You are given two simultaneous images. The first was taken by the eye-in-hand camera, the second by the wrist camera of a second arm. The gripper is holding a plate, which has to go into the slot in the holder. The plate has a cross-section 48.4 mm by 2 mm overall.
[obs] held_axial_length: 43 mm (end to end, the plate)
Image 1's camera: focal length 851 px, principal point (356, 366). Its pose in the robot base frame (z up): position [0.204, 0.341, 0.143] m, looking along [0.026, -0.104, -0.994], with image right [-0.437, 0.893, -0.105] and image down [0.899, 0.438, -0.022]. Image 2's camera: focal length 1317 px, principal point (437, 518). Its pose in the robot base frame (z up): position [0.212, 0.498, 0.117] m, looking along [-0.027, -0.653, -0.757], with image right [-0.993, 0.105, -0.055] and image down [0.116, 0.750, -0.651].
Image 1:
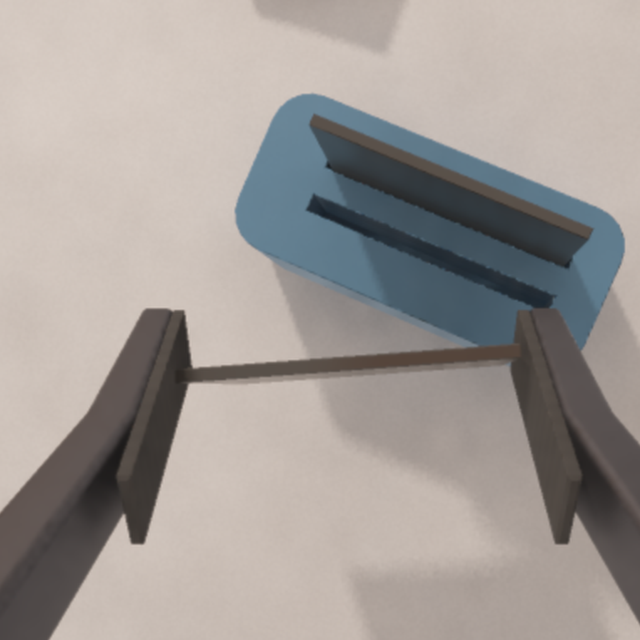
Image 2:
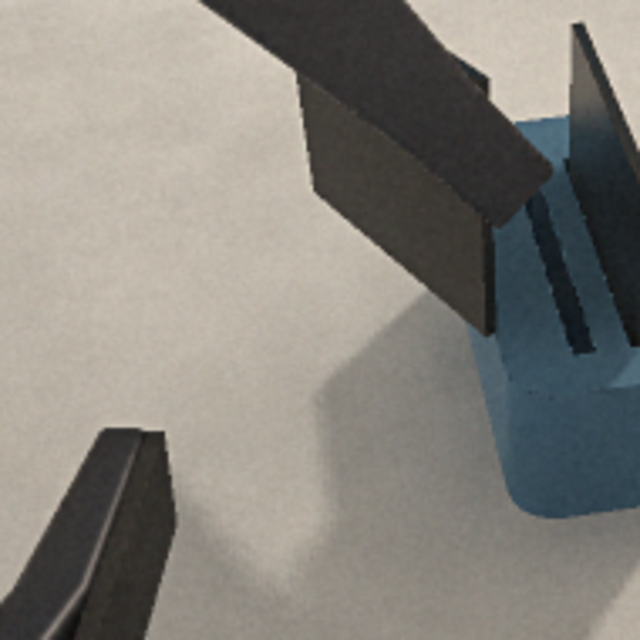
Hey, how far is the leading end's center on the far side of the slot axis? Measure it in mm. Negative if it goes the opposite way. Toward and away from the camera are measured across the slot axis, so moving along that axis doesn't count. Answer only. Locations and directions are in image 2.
-2.5

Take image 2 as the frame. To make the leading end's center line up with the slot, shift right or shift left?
right

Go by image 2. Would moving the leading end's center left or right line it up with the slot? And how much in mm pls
24.6 mm right

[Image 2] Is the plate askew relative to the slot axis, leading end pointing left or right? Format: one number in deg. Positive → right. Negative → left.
0

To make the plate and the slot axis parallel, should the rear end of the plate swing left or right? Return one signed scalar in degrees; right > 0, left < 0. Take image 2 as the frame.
0

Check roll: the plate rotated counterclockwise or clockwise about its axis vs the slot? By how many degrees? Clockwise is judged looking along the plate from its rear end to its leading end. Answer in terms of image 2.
28° counterclockwise

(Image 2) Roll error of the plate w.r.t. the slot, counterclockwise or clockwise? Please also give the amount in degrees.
28° counterclockwise

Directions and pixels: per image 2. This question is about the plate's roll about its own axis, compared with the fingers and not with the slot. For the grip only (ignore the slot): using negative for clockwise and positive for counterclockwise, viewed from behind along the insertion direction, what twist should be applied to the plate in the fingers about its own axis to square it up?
-4°

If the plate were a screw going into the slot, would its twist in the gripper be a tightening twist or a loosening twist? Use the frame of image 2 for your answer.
It would be a loosening twist of 4 degrees.

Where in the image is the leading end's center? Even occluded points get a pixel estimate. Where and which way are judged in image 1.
(371, 369)

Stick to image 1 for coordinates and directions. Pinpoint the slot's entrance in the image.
(429, 252)

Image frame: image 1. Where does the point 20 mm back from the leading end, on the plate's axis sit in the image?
(360, 367)

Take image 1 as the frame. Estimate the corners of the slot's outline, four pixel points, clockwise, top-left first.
(313, 194), (555, 296), (548, 313), (306, 210)

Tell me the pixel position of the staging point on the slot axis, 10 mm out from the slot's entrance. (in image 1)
(427, 243)

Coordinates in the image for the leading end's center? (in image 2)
(399, 258)

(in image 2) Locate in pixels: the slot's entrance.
(551, 251)

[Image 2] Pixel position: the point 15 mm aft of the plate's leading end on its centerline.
(392, 180)

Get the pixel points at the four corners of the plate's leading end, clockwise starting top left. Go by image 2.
(313, 193), (323, 188), (496, 332), (485, 338)

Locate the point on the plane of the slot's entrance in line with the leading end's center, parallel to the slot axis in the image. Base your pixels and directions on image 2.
(400, 268)

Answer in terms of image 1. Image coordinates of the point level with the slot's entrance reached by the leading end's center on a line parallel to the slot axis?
(372, 369)

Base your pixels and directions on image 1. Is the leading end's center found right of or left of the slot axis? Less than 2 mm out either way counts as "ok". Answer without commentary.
left
